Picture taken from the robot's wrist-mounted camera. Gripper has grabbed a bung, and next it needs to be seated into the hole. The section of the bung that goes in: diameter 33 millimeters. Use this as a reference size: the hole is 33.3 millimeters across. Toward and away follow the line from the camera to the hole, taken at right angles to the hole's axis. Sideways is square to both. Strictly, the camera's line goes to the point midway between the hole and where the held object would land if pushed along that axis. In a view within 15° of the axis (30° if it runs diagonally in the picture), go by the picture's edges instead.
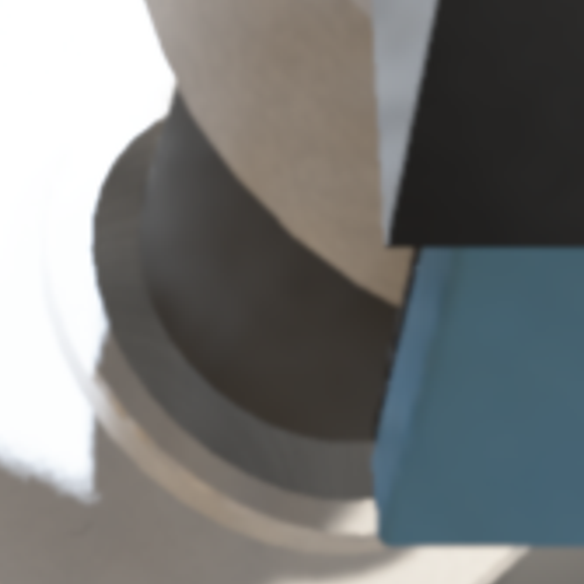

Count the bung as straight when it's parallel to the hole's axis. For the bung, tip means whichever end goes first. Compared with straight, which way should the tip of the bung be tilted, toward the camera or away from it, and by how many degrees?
Toward the camera, 6°
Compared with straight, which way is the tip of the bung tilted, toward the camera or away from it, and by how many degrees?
Away from the camera, 6°
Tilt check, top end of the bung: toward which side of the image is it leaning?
Left
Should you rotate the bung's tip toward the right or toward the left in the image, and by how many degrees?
Toward the left, 3°
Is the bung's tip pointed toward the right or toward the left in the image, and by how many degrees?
Toward the right, 3°
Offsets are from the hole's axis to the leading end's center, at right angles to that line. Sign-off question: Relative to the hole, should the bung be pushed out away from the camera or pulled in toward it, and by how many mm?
In toward the camera, 1.3 mm
